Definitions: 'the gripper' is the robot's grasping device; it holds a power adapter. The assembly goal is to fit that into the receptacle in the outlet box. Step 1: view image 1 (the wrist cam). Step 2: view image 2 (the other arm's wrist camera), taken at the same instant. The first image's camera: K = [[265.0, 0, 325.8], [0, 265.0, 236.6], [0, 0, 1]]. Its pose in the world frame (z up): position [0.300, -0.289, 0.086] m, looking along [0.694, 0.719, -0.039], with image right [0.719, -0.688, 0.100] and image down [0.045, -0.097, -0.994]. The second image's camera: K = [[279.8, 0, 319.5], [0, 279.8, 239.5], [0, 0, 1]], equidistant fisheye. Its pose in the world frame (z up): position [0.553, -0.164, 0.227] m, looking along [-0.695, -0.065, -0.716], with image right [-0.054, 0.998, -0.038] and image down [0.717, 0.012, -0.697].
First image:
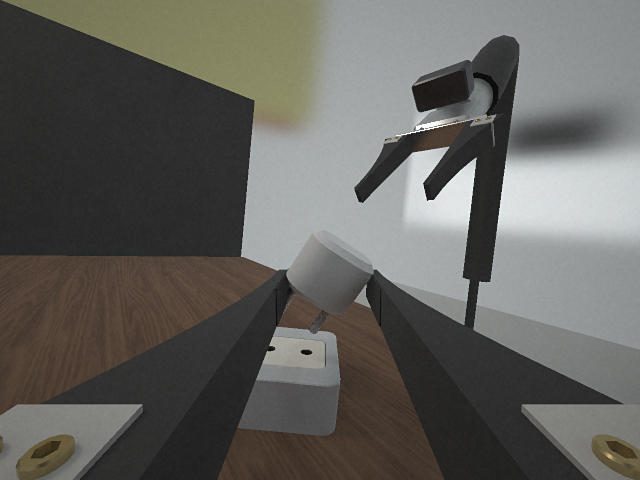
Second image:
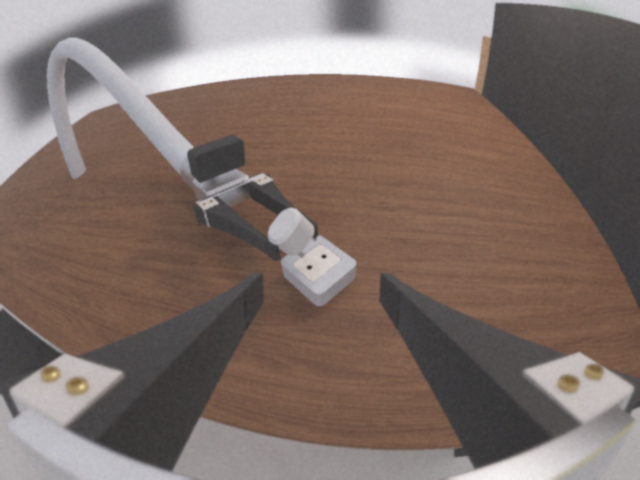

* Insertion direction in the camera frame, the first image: [-0.10, 0.99, 0.04]
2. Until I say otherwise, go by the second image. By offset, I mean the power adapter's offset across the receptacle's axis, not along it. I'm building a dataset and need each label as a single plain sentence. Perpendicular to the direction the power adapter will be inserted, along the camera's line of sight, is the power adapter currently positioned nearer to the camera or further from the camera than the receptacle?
It is positioned further from the camera.
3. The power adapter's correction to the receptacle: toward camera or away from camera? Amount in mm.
Toward camera, 3.0 mm.
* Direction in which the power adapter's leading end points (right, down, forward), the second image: [0.46, 0.45, 0.77]
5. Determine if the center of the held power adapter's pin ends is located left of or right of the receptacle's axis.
Left
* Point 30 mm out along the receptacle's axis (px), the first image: [293, 292]
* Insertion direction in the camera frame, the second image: [0.04, 0.70, 0.72]
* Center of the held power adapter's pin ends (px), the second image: [309, 247]
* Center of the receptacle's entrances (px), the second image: [316, 261]
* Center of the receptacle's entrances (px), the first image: [288, 350]
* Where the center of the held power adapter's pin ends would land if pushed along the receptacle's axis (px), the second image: [310, 260]
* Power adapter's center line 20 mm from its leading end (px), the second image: [297, 237]
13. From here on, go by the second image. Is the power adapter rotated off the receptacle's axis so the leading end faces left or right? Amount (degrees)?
26° right
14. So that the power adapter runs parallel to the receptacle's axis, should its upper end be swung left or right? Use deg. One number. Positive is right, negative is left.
26
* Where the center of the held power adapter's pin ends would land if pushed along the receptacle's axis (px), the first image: [292, 356]
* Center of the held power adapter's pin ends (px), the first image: [295, 321]
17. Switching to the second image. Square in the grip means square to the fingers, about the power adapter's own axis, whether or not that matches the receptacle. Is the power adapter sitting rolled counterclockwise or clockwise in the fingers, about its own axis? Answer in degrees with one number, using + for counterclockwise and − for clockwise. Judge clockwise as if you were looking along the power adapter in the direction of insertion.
-2
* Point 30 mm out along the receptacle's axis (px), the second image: [315, 239]
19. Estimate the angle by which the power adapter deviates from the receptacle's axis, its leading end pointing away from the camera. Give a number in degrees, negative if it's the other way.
12
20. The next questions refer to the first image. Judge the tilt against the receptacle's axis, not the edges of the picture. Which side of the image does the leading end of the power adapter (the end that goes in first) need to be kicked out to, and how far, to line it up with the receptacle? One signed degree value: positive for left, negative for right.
-26°
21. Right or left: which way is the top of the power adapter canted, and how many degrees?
Right, 26 degrees
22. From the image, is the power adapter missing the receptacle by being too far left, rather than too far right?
No
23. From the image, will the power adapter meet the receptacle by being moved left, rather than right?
Yes
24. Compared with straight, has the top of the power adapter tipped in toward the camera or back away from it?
It has tipped 11 degrees in toward the camera.
